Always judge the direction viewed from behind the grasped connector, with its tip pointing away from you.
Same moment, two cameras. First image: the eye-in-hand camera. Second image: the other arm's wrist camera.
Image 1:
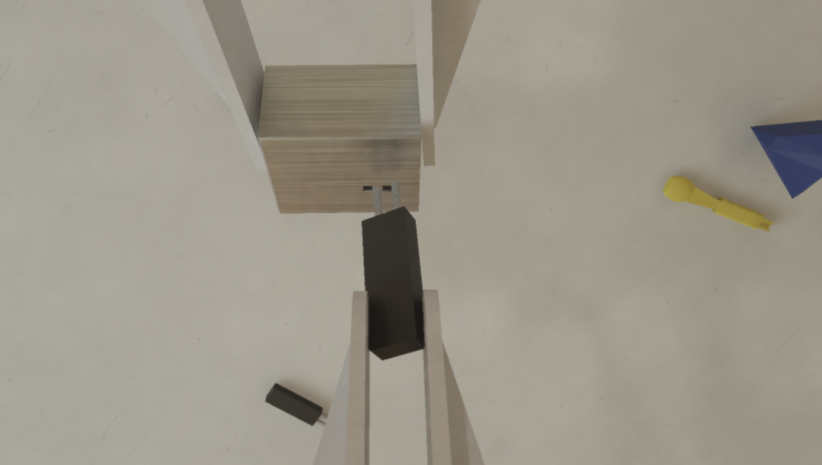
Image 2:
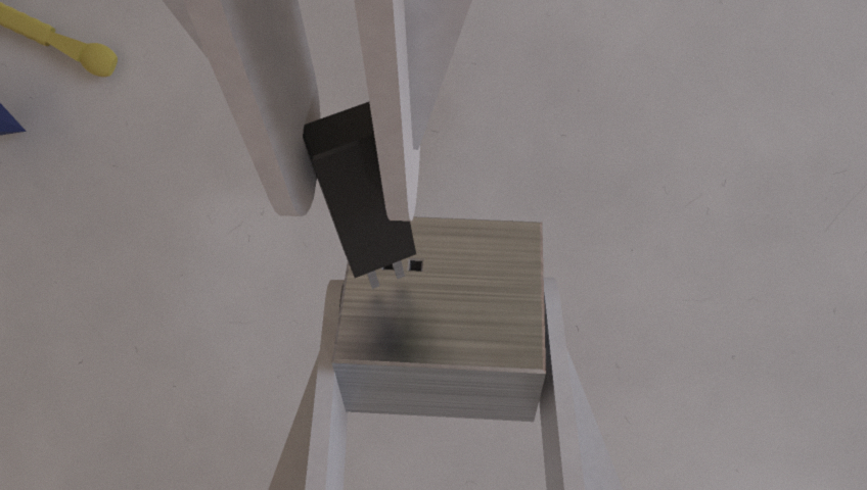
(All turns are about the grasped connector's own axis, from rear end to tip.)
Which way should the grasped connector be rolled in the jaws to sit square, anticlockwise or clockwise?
Clockwise
